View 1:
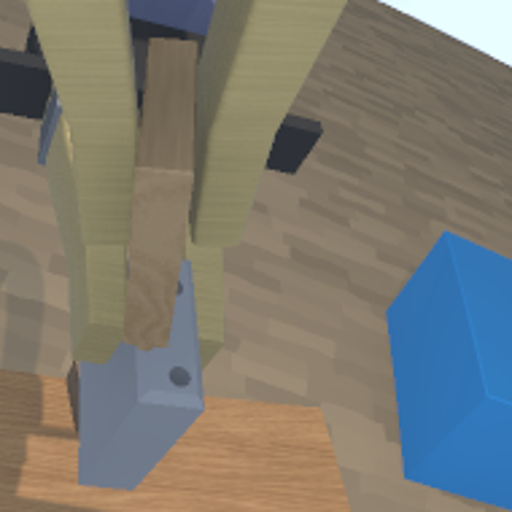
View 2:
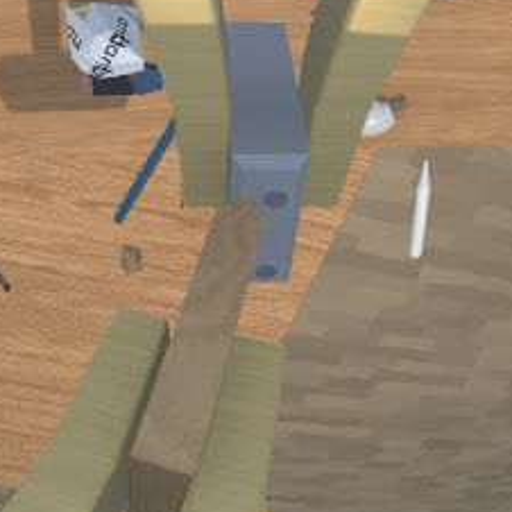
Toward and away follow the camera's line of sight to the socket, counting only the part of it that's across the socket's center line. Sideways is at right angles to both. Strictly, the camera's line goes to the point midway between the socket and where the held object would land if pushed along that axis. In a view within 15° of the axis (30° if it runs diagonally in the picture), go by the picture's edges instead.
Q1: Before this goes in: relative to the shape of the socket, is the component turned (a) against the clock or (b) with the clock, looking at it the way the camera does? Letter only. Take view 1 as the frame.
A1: b
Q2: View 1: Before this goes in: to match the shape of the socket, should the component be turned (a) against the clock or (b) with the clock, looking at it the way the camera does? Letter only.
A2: a
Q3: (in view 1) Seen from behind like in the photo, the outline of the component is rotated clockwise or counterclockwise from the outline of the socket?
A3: clockwise
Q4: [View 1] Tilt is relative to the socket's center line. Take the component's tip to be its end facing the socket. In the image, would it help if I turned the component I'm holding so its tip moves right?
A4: No
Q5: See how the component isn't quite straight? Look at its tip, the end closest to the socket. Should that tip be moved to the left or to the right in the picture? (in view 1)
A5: Left
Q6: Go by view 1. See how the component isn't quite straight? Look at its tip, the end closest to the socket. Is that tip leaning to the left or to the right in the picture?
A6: Right
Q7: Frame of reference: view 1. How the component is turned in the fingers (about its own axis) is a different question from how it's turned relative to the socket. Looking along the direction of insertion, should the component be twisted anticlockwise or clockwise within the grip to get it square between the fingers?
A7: anticlockwise
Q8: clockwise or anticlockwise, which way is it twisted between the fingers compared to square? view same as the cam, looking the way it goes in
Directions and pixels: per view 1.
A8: clockwise
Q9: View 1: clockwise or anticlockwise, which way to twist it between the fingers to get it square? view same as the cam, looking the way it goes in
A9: anticlockwise
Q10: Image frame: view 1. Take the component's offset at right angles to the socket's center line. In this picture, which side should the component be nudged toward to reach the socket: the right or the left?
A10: It should be nudged toward the right.
